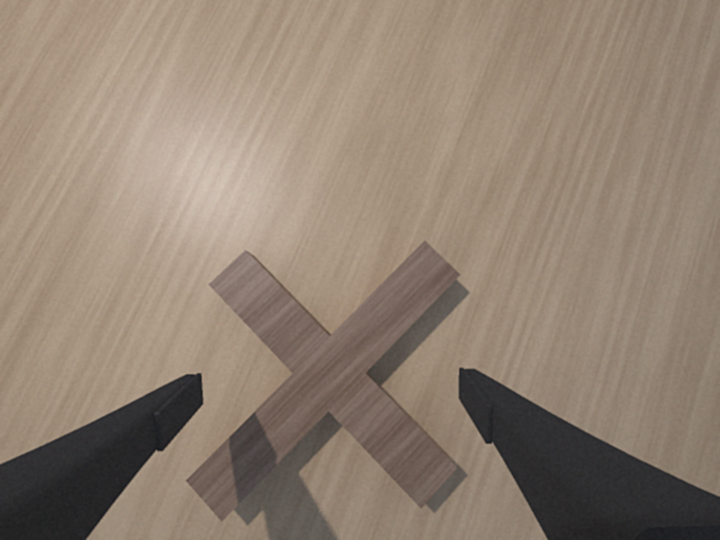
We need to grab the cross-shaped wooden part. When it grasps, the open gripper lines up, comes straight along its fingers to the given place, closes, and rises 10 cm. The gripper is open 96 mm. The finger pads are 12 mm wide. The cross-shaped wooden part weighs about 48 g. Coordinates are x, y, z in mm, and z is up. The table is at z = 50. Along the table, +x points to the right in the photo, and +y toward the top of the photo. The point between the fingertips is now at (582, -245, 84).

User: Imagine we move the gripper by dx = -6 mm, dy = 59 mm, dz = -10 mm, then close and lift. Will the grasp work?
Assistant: No
